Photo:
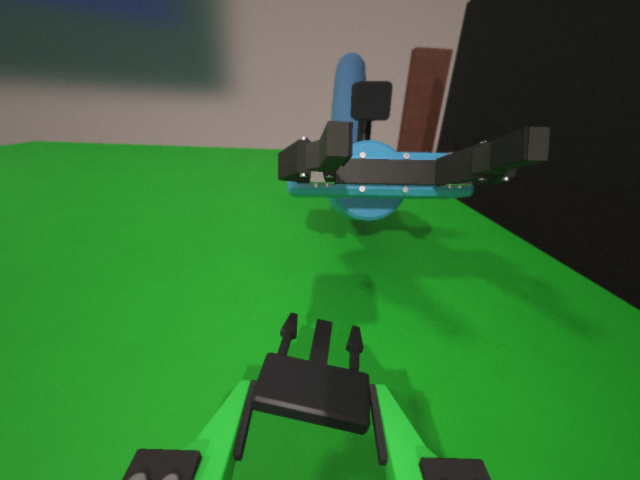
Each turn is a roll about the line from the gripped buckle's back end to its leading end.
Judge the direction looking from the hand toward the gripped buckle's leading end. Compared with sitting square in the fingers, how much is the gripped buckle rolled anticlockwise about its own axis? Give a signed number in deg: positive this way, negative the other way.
-6.5
